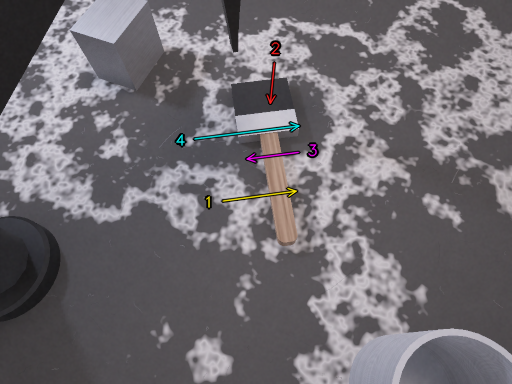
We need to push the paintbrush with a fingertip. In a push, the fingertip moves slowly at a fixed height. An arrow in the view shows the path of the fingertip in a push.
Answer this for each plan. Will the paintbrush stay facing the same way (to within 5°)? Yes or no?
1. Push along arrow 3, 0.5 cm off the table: No
